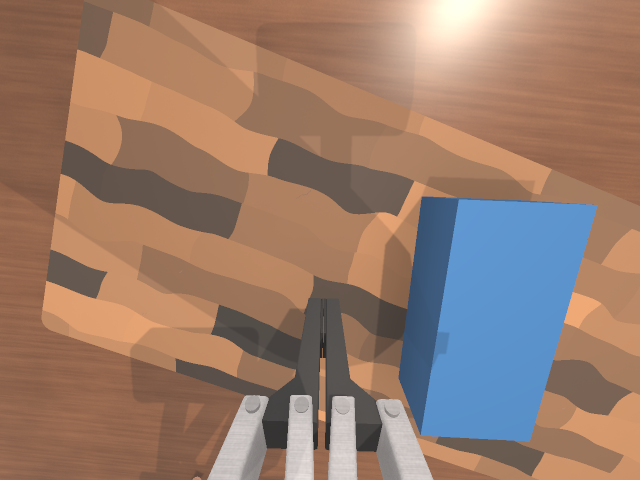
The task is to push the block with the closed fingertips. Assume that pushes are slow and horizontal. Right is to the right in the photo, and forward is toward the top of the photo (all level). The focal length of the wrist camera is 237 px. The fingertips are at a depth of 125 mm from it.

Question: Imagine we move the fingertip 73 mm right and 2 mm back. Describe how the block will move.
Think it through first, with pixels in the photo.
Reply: The push goes from [323, 310] to [463, 316].
In the photo, it goes mostly right.
The center of mass is at [473, 312]. Projected to the push's height, it's at [478, 317].
The push's line passes through the center of mass.
Pushing right, through the center of mass, slides it with almost no turn.
Answer: It slides along with almost no turn.
